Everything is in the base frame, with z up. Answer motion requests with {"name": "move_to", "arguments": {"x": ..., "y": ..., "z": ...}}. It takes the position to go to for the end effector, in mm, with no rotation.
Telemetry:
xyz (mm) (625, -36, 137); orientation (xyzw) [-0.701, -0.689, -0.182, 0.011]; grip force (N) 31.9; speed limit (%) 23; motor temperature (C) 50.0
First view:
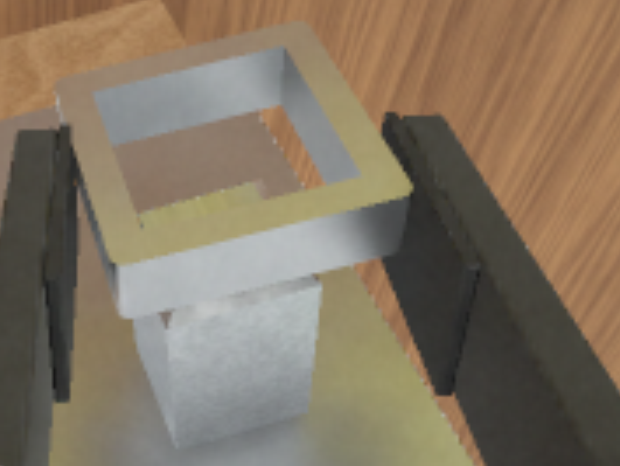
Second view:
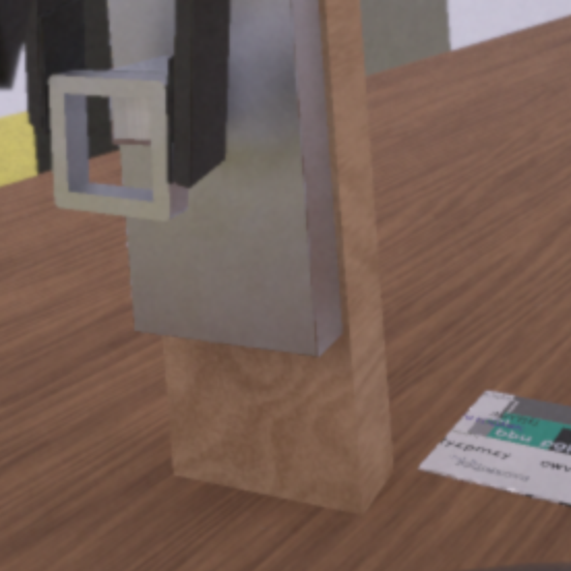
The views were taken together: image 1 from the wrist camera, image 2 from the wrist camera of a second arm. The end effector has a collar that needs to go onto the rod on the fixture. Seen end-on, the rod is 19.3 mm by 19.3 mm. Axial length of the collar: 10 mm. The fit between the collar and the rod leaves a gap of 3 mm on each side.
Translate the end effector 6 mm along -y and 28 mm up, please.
{"name": "move_to", "arguments": {"x": 625, "y": -42, "z": 165}}
